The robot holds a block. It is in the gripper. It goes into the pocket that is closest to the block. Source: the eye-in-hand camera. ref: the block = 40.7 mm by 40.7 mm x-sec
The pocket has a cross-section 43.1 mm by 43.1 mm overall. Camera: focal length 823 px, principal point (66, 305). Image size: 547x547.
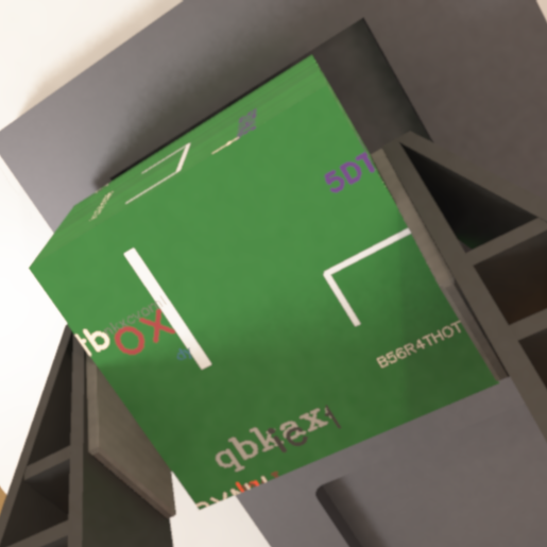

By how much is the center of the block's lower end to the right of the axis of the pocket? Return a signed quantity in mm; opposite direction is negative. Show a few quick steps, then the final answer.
Leading end at (256, 247), pocket at (300, 222)
Gap along the axis ≈ 4.8 mm
Pushed straight in, it lands at (257, 237)
Its miss has a component of 43.6 px to the left
Scale that way ≈ 6.63 px/mm
Offset = 43.6 / 6.63 = 6.6 mm
=> -6.6
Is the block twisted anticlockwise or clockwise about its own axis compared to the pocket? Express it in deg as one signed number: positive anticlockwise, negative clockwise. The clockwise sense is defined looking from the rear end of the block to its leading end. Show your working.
Across its leading end, its midline runs from (144, 309) to (383, 178)
Matched to the pocket, that would run from (144, 309) to (383, 178)
So it's rolled about 0°
=> 0
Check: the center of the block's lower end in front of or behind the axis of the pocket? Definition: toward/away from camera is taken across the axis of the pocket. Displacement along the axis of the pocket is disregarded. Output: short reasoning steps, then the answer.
Leading end at (256, 247), pocket at (300, 222)
Gap along the axis ≈ 4.8 mm
Pushed straight in, it lands at (257, 237)
Its miss has a component of 14.1 px away from the viewer
Scale that way ≈ 6.13 px/mm
Offset = 14.1 / 6.13 = 2.3 mm
=> Behind
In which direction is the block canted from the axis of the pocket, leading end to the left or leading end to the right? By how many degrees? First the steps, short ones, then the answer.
Leading end at (256, 247)
20 mm back along its center line: (255, 297)
If it were straight, that would be at (253, 298)
The difference has a component of 1.9 px to the right
At about 7.86 px/mm, that's 1.9 / 7.86 = 0.2 mm
Its rear end leans asin(0.2 / 20) = 1° that way, so its leading end points to the left
=> Left, 1°
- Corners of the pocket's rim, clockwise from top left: (109, 178), (363, 17), (504, 269), (249, 388)
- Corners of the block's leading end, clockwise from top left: (74, 205), (312, 54), (450, 292), (211, 406)
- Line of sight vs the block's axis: 19°
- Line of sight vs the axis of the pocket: 18°
